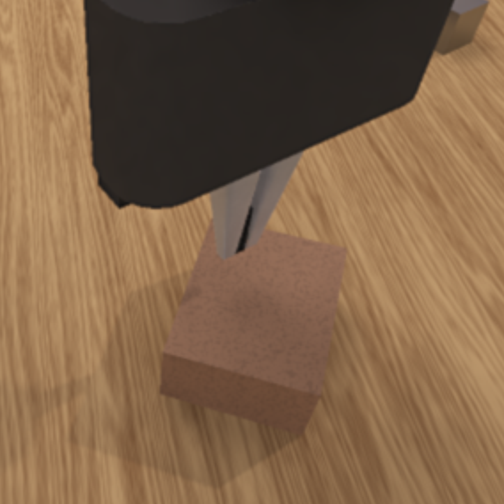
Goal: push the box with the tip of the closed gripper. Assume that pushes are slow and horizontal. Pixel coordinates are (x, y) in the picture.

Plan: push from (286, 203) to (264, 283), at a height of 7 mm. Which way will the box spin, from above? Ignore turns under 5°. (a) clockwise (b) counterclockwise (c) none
c

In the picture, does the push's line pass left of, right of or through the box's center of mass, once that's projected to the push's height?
Through it

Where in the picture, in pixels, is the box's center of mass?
(254, 320)

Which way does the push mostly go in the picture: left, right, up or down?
down
